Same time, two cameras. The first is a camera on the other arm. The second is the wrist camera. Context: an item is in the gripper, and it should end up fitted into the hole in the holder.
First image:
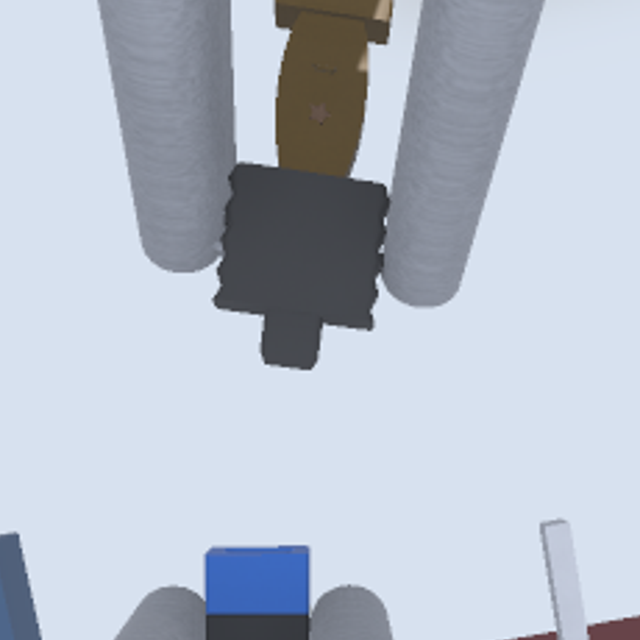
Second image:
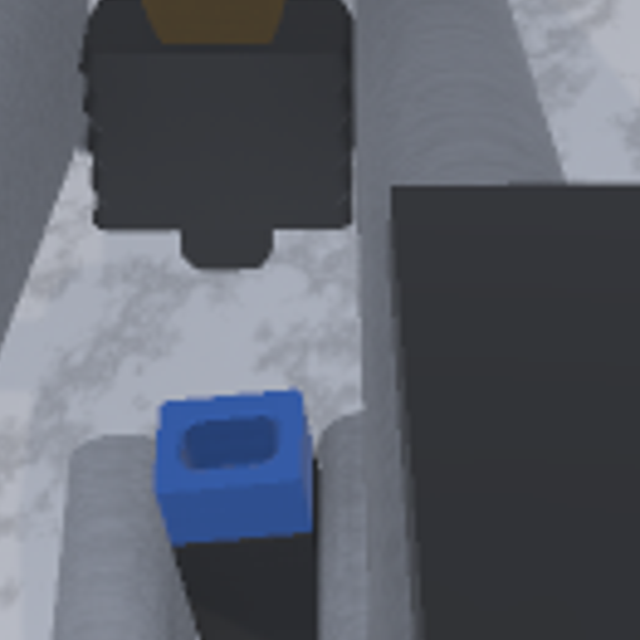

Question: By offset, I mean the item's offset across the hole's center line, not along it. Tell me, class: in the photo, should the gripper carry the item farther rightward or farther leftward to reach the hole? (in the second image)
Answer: It should carry it farther leftward.

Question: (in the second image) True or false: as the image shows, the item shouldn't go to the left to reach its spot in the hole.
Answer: False

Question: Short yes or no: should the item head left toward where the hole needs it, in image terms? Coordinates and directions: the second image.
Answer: Yes

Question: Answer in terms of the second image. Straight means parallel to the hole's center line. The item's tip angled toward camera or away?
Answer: toward

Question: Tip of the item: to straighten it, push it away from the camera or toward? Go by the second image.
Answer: Away

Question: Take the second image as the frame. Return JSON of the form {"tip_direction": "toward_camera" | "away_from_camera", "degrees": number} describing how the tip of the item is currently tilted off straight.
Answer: {"tip_direction": "toward_camera", "degrees": 2}

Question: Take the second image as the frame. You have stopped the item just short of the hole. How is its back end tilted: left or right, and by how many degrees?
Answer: Right, 8°

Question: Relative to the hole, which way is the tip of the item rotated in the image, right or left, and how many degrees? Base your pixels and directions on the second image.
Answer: Left, 8 degrees
